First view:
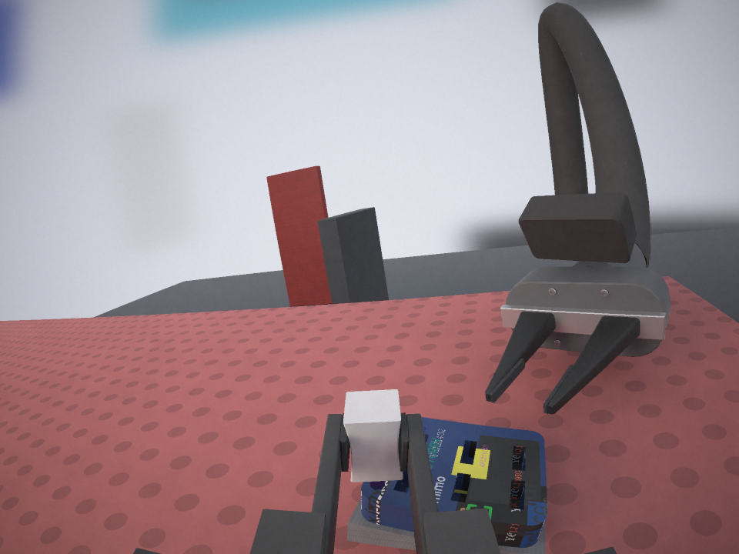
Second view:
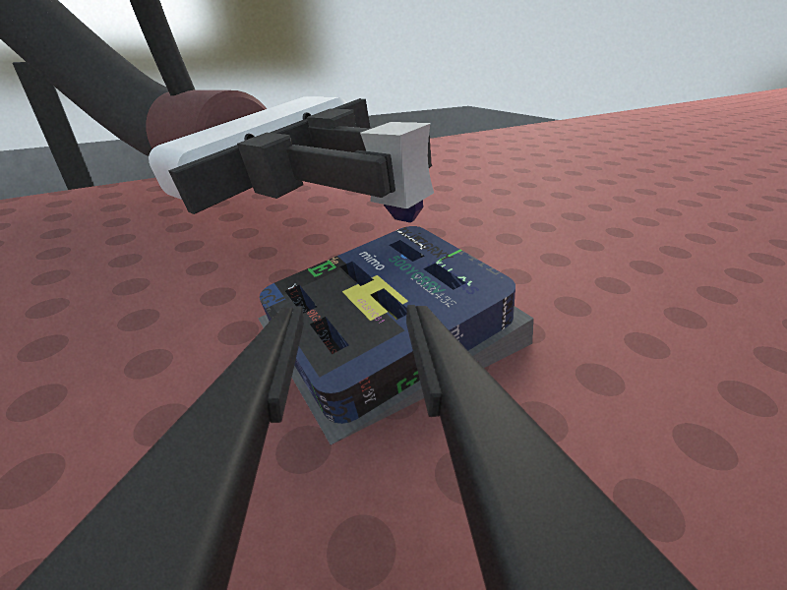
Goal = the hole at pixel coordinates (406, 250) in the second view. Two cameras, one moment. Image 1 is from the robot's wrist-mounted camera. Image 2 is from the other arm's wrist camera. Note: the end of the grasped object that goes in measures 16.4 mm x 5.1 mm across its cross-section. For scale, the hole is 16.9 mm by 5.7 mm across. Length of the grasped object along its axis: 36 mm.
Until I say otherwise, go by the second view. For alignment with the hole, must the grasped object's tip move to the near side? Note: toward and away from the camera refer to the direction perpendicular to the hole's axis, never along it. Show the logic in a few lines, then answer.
The second view: tip at [404, 220], hole at [406, 250]
The first view: tip at [378, 482], hole at [405, 477]
Let g be the gap along the axis, d the offset away from the second view's camera, and s the offset to the right in the second view
s ≈ 0.8 mm
In the second view it looks 12.4 mm out along the axis: 0.85 g + 0.52 d = 12.4
In the first view it looks -2.2 mm out along the axis: 0.74 g - 0.49 d + 0.46 s = -2.2
Solving: g = 5.9 mm, d = 14.2 mm
Final answer: yes
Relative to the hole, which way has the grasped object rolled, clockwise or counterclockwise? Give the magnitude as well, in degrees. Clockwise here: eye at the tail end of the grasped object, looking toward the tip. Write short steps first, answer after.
Across its tip, its midline runs from [396, 218] to [412, 221]
Matched to the hole, that would run from [399, 217] to [410, 222]
So it's rolled about 18° counterclockwise
Final answer: counterclockwise, 18°
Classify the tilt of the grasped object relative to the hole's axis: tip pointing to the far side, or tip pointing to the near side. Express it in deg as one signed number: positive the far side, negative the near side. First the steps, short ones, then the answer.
If it were straight, the grasped object would be seen about 63° from end-on
It's seen about 67° from end-on
Its tail end leans 67 - 63 = 4° to the far side, so its tip points to the near side
Final answer: -4
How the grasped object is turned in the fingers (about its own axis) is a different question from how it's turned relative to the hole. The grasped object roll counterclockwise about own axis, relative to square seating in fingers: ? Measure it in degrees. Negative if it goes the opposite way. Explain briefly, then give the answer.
Across its tip, its midline runs from [396, 218] to [412, 221]
Square in the fingers, that would run from [396, 218] to [412, 221]
So it's rolled about 0°
Final answer: 0
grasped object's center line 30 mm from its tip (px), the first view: [373, 419]
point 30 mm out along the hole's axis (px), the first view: [409, 418]
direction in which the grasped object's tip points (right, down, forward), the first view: [0.06, 0.96, 0.28]
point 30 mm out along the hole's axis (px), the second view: [396, 176]
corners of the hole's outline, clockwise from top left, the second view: [388, 245], [400, 239], [424, 255], [412, 261]
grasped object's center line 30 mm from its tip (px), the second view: [396, 144]
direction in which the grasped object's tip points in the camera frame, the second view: [0.12, 0.83, 0.54]
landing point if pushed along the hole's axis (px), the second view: [406, 232]
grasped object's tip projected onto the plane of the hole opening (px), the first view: [378, 492]
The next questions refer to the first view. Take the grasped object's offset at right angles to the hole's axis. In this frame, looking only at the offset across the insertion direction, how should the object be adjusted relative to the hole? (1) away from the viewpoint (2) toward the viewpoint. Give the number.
1
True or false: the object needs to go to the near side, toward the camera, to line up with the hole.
False
